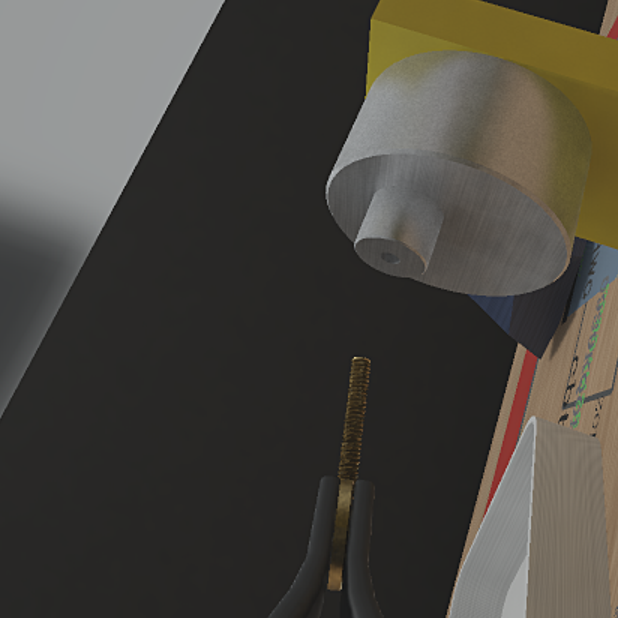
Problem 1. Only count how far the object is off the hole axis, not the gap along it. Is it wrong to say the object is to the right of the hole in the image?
No
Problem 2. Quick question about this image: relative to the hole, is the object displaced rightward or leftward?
It's displaced rightward.
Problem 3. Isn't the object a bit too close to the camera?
Yes
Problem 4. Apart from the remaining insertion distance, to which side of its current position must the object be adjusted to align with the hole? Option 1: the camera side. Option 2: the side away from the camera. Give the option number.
2
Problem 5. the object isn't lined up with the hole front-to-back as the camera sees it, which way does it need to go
back, away from the camera
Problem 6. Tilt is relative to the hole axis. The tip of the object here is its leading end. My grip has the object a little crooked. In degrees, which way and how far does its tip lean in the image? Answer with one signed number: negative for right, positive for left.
13°
